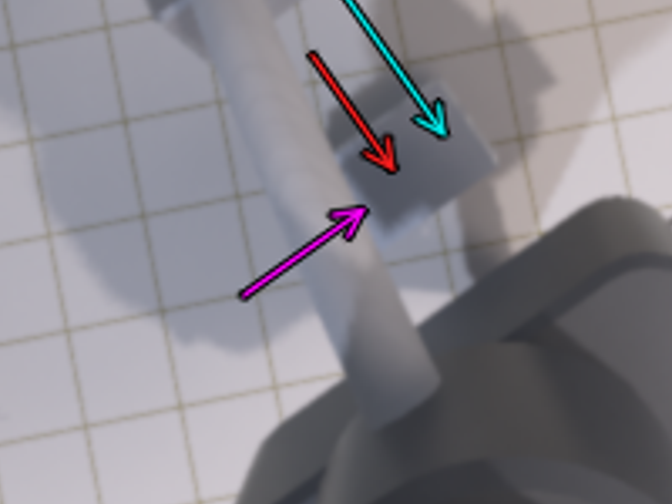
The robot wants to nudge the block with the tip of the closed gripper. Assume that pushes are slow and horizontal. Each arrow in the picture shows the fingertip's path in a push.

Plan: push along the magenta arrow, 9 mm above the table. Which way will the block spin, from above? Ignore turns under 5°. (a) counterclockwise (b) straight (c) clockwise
b
